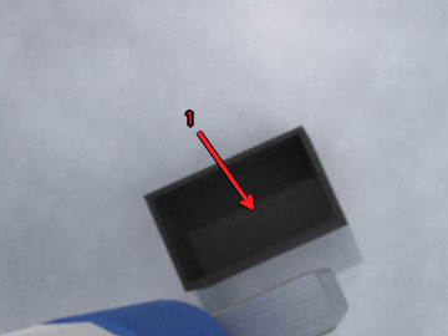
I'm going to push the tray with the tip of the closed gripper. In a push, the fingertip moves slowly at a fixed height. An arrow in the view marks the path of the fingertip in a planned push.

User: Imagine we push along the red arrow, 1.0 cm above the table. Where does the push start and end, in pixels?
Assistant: From (199, 133) to (251, 207)

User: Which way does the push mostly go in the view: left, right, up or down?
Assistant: down

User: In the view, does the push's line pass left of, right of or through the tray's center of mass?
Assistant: Through it

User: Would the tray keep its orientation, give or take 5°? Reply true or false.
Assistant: true
